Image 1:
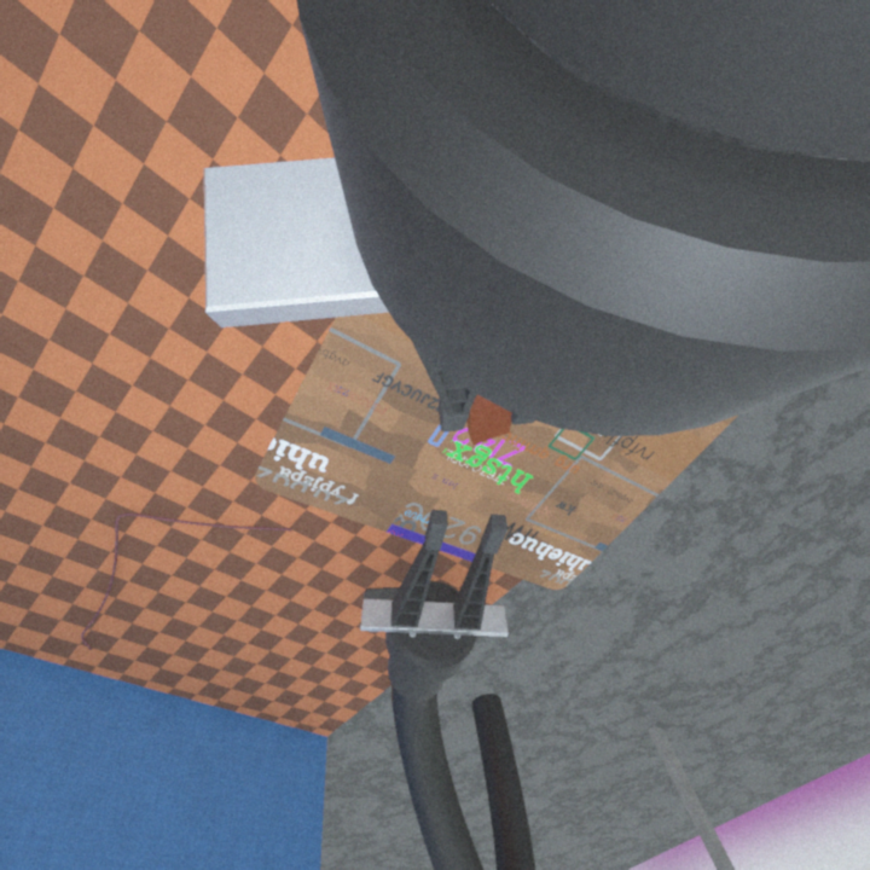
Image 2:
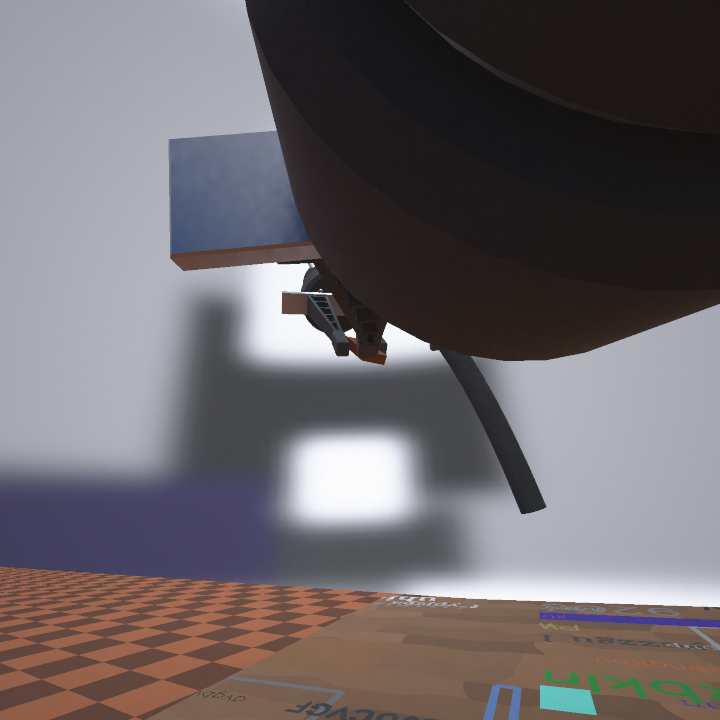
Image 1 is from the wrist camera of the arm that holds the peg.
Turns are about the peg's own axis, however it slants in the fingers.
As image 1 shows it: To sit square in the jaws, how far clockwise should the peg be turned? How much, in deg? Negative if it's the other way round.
12.7
